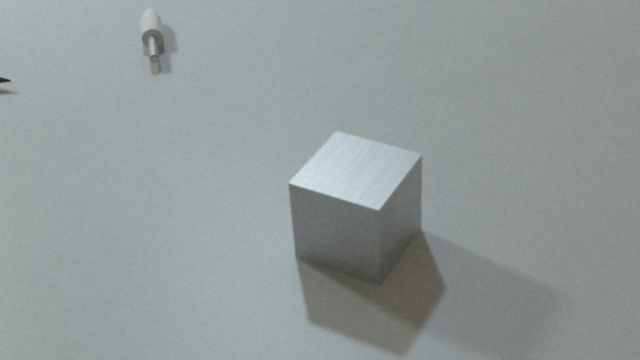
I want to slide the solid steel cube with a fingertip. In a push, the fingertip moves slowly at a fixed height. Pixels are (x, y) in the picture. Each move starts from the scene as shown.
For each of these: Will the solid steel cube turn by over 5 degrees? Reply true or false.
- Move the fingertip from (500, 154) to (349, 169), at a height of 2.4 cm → true
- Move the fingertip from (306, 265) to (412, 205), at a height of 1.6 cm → true
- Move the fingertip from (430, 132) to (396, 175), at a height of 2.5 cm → true
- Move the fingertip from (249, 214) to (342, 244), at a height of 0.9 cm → true
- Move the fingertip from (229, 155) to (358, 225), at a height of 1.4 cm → true
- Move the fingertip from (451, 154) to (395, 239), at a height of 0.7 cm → true
